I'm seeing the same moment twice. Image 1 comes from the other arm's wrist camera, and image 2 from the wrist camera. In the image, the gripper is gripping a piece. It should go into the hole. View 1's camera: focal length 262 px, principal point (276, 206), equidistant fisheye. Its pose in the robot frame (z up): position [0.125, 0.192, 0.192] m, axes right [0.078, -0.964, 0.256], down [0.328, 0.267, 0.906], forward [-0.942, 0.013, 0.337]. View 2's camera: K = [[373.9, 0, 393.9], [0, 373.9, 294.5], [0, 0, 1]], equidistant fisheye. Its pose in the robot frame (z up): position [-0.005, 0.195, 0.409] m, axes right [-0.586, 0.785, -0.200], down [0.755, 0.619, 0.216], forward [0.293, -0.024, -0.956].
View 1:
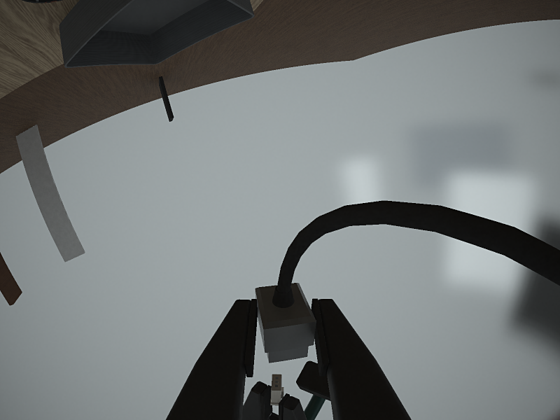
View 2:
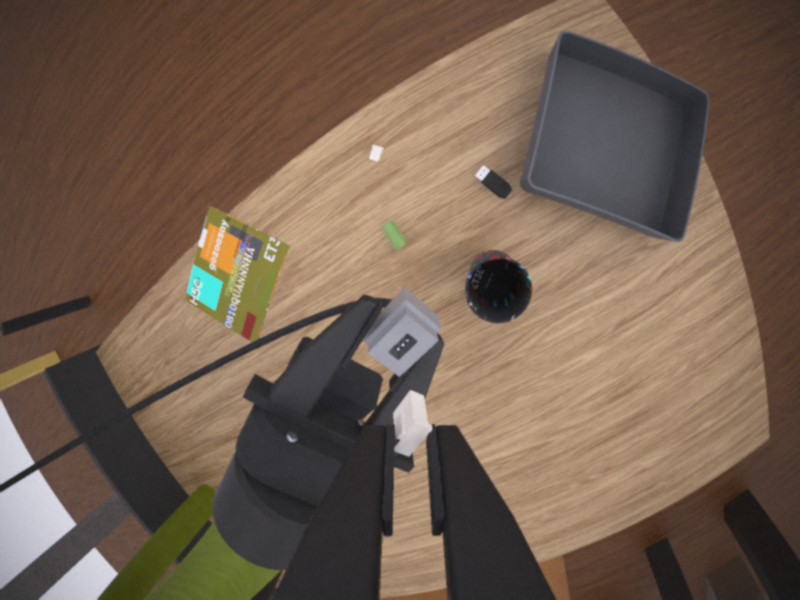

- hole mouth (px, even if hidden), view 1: (283, 341)
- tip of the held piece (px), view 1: (276, 381)
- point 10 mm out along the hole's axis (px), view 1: (282, 355)
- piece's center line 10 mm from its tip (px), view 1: (276, 391)
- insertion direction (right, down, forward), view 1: [-0.01, -0.94, -0.33]
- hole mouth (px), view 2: (402, 346)
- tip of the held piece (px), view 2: (408, 404)
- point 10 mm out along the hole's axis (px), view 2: (403, 360)
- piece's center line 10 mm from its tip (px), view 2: (410, 426)
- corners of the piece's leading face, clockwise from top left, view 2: (410, 389), (424, 395), (406, 418), (392, 412)
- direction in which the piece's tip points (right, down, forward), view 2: [-0.03, -0.38, 0.92]
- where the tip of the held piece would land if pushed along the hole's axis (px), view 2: (405, 355)
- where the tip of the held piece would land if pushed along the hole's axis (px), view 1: (276, 346)
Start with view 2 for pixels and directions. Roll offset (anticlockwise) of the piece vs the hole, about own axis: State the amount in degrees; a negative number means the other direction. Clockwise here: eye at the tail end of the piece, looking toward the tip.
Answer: 12.2
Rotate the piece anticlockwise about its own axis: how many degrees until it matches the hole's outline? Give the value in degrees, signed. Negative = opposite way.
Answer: -12.2
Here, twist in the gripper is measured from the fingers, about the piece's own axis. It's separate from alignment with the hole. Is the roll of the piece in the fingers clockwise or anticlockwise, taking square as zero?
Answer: clockwise
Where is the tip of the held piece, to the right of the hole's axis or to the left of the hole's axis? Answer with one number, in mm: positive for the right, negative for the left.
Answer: 1.0
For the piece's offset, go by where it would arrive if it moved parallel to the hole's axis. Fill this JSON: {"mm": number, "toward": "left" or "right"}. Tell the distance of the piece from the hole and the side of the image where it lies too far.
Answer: {"mm": 1.0, "toward": "right"}
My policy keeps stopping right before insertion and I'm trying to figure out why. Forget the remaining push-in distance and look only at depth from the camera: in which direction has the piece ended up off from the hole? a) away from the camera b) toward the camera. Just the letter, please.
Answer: a
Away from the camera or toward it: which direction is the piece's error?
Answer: Away from the camera.
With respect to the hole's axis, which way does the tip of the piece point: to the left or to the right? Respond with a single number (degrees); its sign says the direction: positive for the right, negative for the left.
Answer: -1.5
